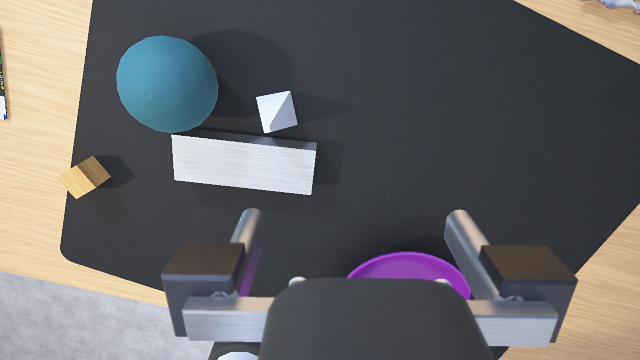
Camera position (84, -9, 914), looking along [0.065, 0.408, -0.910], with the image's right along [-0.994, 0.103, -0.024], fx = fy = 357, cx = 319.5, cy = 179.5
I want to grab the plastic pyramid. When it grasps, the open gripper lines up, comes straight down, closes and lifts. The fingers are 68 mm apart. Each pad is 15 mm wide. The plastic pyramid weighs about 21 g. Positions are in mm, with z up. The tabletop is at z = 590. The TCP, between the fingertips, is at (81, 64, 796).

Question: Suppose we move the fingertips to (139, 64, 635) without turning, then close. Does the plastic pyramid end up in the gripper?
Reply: Yes
